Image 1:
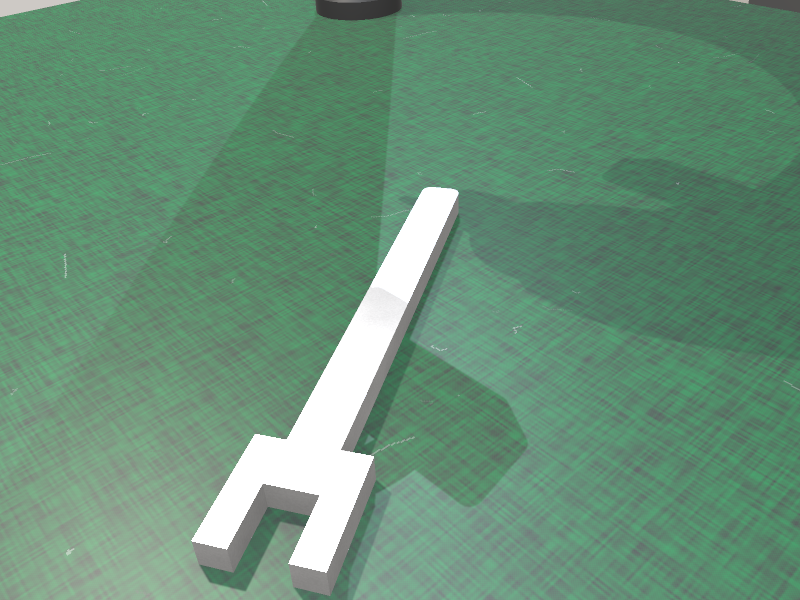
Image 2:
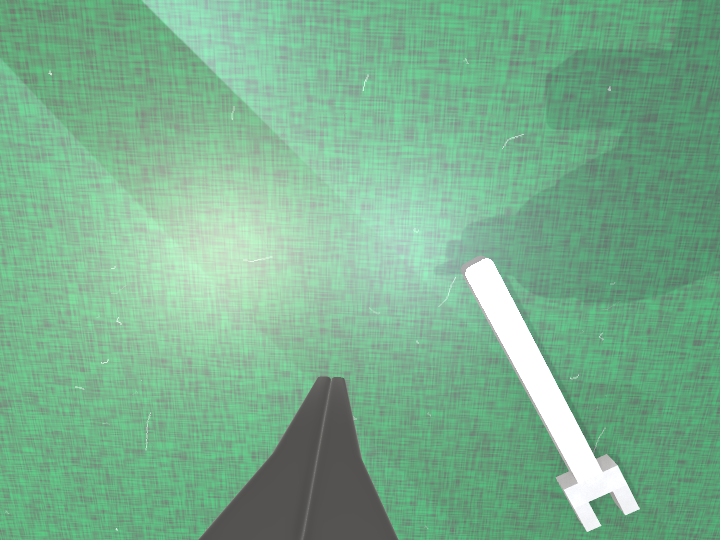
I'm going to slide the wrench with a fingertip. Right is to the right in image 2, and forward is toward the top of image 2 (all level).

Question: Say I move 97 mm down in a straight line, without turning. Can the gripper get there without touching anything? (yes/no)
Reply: yes
